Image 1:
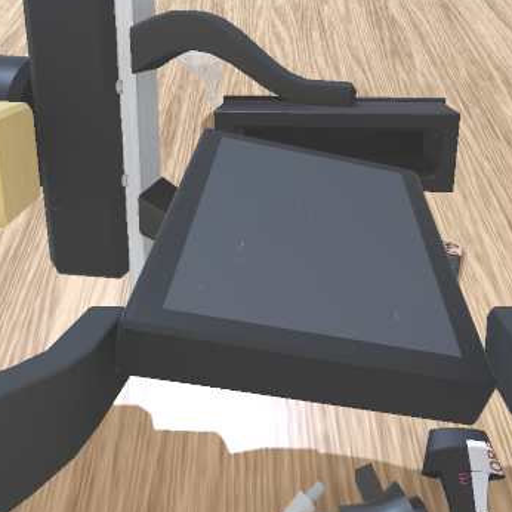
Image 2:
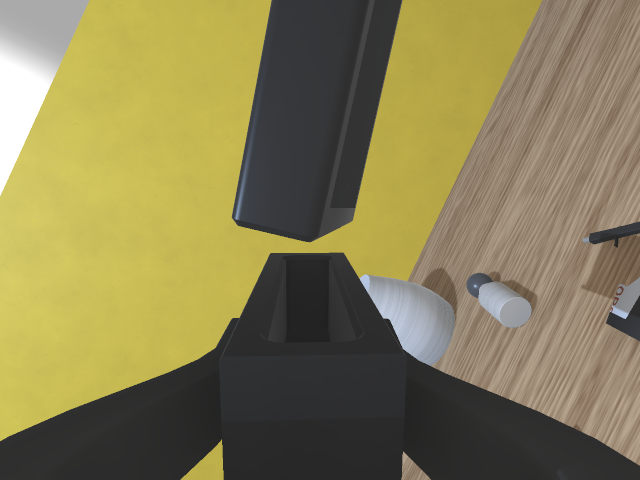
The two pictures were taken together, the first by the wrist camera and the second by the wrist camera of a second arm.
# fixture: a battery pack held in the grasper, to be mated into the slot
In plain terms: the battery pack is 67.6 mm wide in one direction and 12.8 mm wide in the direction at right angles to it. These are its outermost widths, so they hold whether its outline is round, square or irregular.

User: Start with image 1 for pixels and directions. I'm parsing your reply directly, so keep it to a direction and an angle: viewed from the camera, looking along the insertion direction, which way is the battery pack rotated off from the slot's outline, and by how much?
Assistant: clockwise 12°
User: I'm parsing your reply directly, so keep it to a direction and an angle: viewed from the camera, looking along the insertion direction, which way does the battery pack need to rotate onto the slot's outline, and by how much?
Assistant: counterclockwise 12°
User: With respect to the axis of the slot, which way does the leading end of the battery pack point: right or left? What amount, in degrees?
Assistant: left, 1°
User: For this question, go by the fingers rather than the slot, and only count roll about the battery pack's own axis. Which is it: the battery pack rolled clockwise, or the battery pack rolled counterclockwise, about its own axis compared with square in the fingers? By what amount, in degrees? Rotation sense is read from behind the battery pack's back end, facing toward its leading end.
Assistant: clockwise, 13°
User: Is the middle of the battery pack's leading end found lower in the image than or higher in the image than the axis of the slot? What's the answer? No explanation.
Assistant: lower
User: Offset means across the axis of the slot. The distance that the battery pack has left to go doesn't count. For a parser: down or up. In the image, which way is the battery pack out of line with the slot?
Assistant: down
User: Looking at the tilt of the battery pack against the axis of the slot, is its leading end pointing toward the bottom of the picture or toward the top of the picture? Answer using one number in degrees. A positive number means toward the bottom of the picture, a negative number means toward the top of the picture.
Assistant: -12
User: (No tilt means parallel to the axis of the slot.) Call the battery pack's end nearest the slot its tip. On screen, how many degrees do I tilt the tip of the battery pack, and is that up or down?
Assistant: 12°, down
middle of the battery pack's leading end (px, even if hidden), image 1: (308,166)
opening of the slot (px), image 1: (336,152)
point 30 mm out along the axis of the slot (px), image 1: (340,176)
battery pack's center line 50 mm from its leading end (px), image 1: (309,262)
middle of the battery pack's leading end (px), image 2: (314,223)
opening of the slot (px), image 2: (309,282)
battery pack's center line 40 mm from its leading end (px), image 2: (353,40)
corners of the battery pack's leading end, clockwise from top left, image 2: (234,225), (315,215), (349,222), (309,242)
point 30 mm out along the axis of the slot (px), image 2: (309,163)
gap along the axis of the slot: 16 mm
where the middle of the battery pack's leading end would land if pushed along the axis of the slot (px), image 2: (313,292)
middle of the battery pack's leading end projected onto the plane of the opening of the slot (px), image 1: (309,155)
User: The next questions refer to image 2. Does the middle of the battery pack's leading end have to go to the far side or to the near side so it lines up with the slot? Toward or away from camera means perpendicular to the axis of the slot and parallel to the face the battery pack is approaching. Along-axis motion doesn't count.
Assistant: far side
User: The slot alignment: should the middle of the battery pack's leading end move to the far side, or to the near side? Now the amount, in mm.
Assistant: far side, 9 mm
